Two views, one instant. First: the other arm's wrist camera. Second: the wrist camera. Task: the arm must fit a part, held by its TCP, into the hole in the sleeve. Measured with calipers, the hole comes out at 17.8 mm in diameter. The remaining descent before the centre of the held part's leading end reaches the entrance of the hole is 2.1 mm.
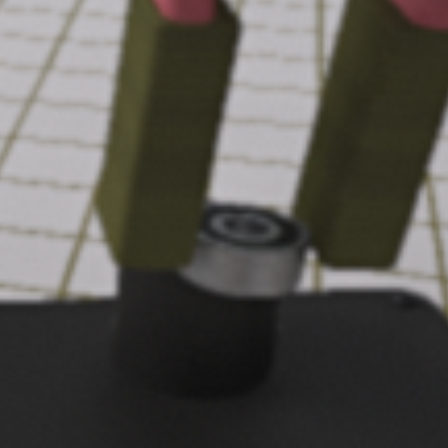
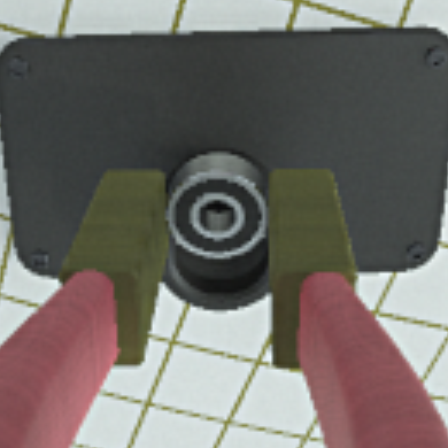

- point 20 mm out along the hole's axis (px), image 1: (221, 105)
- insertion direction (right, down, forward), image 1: [0.01, 0.84, 0.53]

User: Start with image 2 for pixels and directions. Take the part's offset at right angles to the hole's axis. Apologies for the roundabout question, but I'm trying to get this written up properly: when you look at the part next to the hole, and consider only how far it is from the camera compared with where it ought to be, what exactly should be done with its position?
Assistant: Move it farther from the camera

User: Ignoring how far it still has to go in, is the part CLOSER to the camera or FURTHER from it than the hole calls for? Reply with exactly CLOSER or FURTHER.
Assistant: CLOSER

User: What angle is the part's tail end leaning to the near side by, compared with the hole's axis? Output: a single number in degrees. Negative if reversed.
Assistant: -3
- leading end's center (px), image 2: (218, 197)
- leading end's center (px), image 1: (238, 268)
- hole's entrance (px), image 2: (222, 258)
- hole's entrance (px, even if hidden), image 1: (205, 234)
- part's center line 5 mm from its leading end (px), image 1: (244, 234)
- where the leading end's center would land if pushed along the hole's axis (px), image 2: (218, 191)
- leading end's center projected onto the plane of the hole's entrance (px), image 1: (236, 281)
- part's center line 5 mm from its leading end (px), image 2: (217, 212)
